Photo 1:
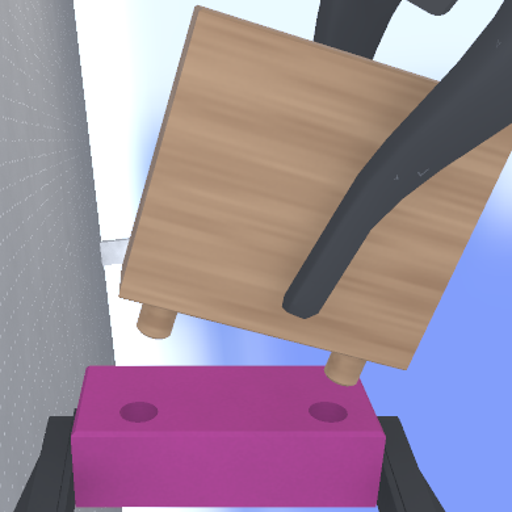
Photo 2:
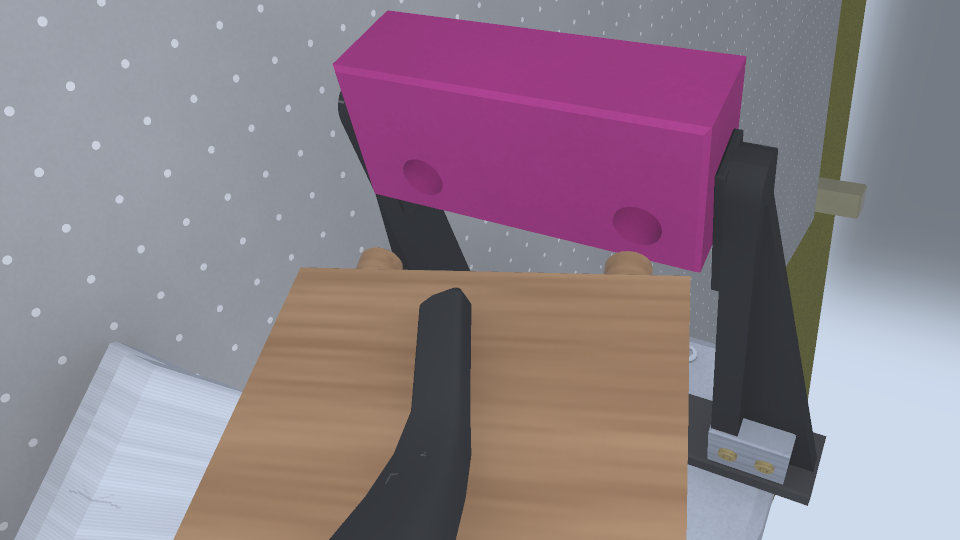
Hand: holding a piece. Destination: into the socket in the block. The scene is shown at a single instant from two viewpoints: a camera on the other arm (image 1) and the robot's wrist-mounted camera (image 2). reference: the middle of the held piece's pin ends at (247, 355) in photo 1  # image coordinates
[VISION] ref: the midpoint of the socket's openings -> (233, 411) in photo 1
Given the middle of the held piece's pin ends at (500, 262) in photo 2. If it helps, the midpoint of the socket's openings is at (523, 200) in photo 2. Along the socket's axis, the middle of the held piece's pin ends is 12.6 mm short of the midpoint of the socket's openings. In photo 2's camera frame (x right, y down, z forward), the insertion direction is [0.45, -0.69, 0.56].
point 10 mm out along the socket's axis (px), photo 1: (235, 366)
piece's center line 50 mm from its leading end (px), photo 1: (348, 87)
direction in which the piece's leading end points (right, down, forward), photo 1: [-0.28, 0.87, 0.40]
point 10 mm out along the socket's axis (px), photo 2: (494, 244)
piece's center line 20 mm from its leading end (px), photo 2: (474, 375)
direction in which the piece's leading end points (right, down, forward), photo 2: [0.19, -0.73, 0.66]
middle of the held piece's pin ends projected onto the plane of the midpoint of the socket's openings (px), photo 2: (536, 205)
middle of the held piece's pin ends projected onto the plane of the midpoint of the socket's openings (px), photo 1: (245, 413)
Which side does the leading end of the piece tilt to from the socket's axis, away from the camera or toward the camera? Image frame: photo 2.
away
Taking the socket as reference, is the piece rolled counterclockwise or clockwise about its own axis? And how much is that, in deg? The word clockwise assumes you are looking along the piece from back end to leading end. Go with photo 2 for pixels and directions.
counterclockwise, 1 degree
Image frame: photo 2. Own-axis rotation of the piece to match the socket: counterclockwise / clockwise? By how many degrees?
clockwise, 1 degree
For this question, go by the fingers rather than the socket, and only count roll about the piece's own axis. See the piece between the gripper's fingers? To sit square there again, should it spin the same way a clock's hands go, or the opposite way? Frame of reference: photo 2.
It should spin the opposite way to a clock's hands, by 17°.
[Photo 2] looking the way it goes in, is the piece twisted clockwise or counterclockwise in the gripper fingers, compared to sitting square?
clockwise
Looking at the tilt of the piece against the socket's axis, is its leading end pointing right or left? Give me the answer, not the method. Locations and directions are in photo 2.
left
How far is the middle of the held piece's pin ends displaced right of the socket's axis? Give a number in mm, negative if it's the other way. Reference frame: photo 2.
2.2
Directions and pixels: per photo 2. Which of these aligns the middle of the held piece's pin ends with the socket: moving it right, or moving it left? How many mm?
left, 2.2 mm
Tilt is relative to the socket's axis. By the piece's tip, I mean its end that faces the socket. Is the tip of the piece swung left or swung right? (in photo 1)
It's swung left.
